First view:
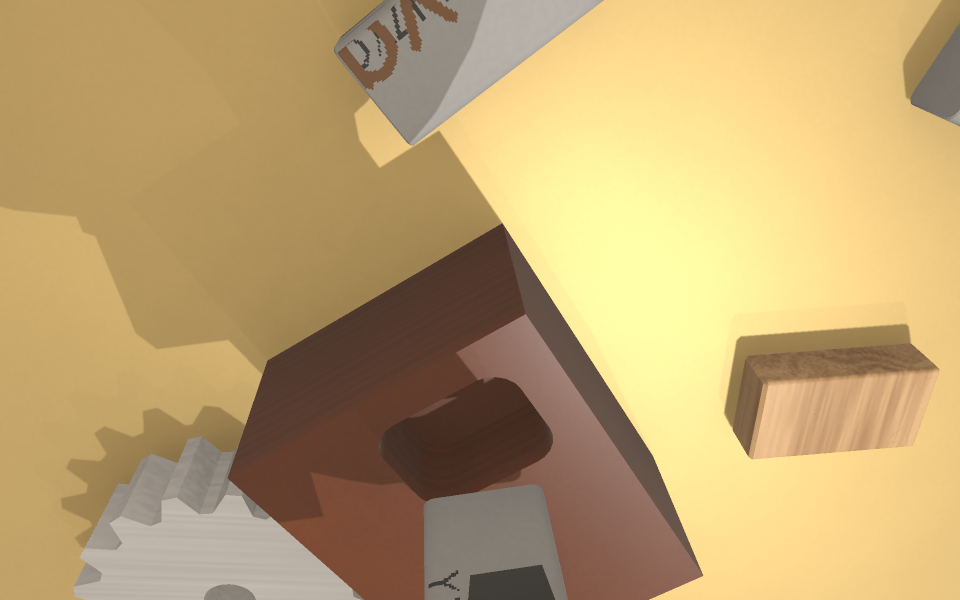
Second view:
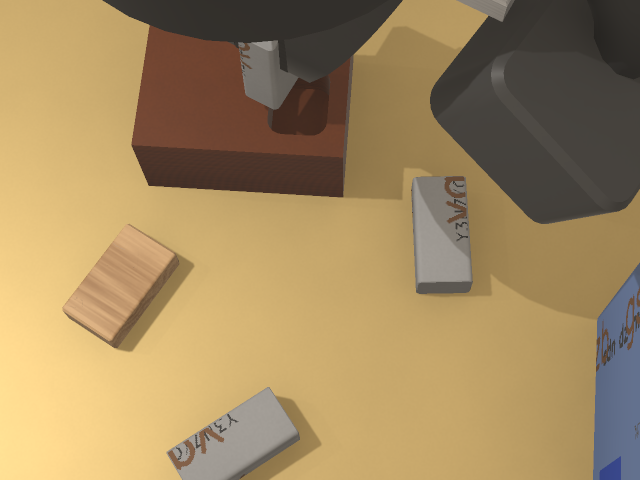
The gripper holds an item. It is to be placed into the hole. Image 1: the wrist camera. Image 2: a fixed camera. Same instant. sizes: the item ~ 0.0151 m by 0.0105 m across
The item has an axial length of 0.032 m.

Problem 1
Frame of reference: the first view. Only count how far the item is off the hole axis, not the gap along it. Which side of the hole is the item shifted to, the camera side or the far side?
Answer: The far side, 6.5 mm.
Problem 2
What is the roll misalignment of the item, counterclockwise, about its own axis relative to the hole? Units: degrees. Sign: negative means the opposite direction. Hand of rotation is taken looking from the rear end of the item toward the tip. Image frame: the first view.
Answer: -25
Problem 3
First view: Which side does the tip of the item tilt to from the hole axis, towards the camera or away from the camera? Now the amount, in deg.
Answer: away, 2 degrees
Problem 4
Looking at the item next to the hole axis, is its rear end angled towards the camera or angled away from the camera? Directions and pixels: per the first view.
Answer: towards
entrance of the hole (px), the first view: x=466, y=444
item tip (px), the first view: x=486, y=520
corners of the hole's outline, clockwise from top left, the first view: x=365, y=440, x=504, y=365, x=564, y=448, x=434, y=513
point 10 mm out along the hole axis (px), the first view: x=471, y=500
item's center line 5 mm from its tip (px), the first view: x=490, y=551
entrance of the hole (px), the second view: x=299, y=100
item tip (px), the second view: x=274, y=81
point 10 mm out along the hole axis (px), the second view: x=297, y=82
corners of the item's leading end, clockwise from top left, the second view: x=271, y=50, x=305, y=67, x=277, y=111, x=243, y=94
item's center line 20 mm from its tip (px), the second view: x=271, y=43
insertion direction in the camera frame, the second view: [0.02, 0.36, 0.93]
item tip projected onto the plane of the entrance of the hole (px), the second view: x=275, y=94
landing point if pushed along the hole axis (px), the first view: x=482, y=479
